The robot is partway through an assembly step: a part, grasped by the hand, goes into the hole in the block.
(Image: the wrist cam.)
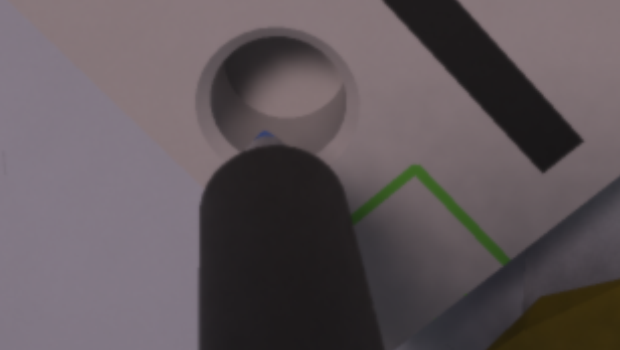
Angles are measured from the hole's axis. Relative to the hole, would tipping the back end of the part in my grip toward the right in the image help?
No

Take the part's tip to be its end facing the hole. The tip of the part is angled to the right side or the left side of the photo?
It is angled to the left side.

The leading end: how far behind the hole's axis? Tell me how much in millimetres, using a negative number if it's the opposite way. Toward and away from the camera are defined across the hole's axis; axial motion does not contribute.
0

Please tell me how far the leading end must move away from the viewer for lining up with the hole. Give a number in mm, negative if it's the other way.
0

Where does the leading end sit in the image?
(265, 137)

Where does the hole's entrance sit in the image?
(277, 105)

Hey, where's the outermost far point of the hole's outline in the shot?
(266, 167)

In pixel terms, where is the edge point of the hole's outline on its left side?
(209, 93)

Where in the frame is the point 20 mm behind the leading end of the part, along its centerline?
(272, 200)

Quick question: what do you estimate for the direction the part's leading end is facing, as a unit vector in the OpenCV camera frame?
[-0.13, -0.37, 0.92]

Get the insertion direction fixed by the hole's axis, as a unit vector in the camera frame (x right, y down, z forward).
[-0.01, -0.36, 0.93]

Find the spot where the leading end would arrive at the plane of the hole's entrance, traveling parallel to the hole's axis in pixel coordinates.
(270, 106)

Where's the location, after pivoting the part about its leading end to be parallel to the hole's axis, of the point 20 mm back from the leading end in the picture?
(253, 199)
